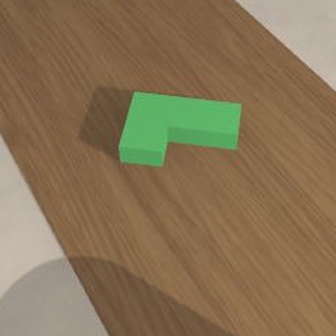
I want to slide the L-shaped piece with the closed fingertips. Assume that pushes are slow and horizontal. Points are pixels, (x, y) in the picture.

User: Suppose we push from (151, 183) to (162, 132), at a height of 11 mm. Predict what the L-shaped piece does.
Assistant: It slides, and turns clockwise by about 15° (seen from above).
